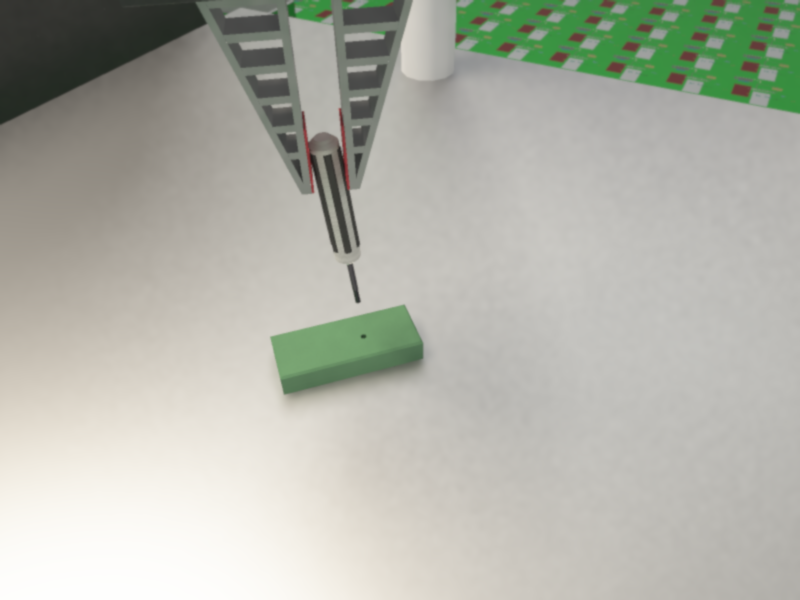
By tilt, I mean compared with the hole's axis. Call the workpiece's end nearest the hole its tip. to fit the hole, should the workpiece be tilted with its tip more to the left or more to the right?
left

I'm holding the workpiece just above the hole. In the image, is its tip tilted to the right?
Yes

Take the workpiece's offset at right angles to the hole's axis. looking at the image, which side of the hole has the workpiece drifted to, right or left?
left

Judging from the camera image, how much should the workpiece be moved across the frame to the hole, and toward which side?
1.2 mm toward the right

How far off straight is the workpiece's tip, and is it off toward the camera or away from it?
2°, away from the camera

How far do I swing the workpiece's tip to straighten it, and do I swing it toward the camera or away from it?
2°, toward the camera
